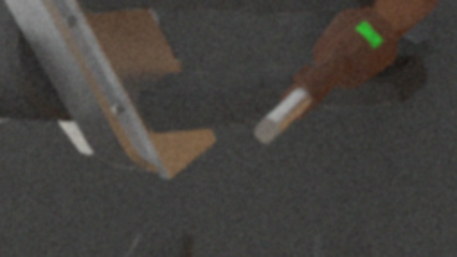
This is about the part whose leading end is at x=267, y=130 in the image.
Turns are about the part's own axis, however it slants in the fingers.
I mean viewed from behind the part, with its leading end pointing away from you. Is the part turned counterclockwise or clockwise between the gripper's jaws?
Clockwise
